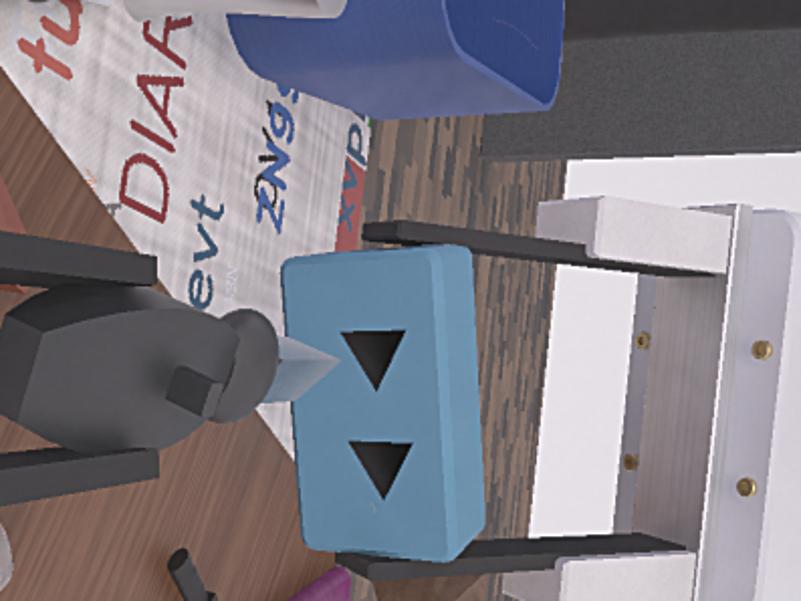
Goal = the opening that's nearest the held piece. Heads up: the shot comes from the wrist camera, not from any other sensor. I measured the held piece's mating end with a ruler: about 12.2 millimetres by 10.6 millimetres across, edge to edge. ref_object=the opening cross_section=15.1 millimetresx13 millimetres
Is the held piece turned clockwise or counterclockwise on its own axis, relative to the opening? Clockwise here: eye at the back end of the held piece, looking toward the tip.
clockwise

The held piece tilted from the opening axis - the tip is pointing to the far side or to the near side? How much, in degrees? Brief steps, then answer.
Tip at (309, 366)
50 mm back along its center line: (152, 367)
If it were straight, that would be at (152, 420)
The difference has a component of 14.9 px to the near side
At about 5.67 px/mm, that's 14.9 / 5.67 = 2.6 mm
Its back end leans asin(2.6 / 50) = 3° that way, so its tip points to the far side
Answer: far side, 3 degrees

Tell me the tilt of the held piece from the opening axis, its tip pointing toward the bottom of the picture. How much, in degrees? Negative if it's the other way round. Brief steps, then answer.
Tip at (309, 366)
50 mm back along its center line: (152, 367)
If it were straight, that would be at (152, 420)
The difference has a component of 50.6 px toward the top of the picture
At about 7.07 px/mm, that's 50.6 / 7.07 = 7.2 mm
Its back end leans asin(7.2 / 50) = 8° that way, so its tip points toward the bottom of the picture
Answer: +8

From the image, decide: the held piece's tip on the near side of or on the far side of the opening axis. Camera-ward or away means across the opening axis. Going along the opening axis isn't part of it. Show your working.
Tip at (309, 366), opening at (373, 351)
Gap along the axis ≈ 26.7 mm
Pushed straight in, it lands at (365, 346)
Its miss has a component of 5.8 px to the far side
Scale that way ≈ 4.4 px/mm
Offset = 5.8 / 4.4 = 1.3 mm
Answer: far side

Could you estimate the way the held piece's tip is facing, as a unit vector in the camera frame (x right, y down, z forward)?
[0.49, -0.01, 0.87]

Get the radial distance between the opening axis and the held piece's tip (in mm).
2.1 mm
